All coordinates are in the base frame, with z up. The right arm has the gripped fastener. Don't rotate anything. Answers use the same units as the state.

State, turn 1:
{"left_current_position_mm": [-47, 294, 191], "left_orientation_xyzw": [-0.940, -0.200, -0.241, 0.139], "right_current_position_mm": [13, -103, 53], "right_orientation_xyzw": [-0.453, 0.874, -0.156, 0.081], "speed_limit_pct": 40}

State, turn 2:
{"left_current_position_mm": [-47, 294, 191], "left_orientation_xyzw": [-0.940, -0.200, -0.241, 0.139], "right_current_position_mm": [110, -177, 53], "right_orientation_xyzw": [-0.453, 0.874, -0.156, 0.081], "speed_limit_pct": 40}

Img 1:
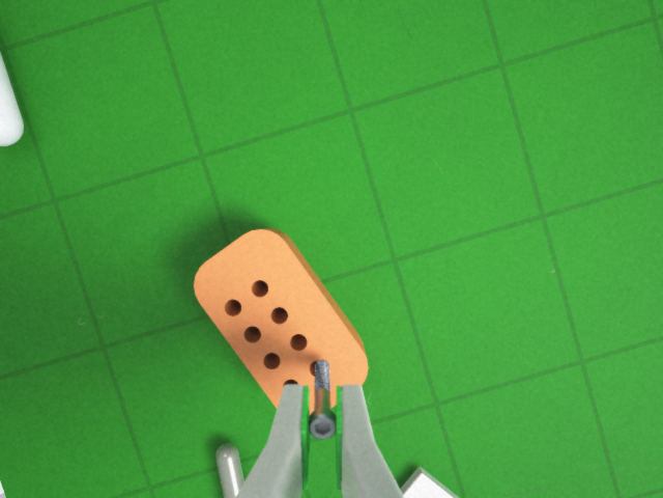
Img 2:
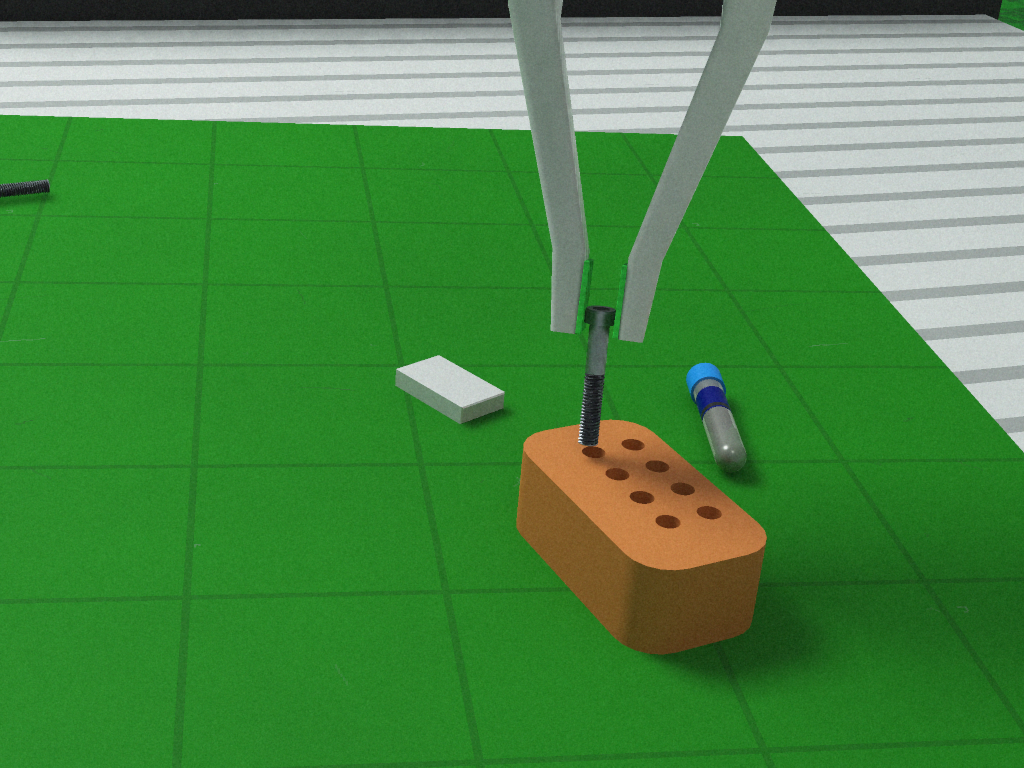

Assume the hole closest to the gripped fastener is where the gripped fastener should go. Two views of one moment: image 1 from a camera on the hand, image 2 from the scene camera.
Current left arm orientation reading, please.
[-0.940, -0.200, -0.241, 0.139]

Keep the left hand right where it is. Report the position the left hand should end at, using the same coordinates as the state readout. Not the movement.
[-47, 294, 191]
